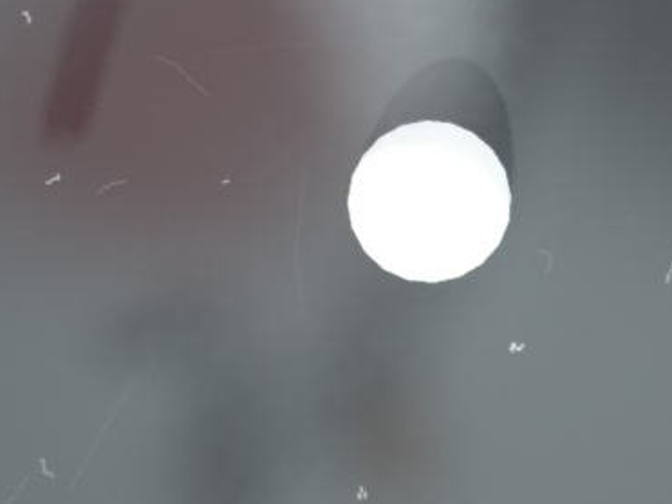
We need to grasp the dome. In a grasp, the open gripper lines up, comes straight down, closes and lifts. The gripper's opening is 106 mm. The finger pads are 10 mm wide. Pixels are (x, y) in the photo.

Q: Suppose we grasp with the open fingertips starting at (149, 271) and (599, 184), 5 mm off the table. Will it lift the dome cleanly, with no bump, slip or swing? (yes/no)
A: yes
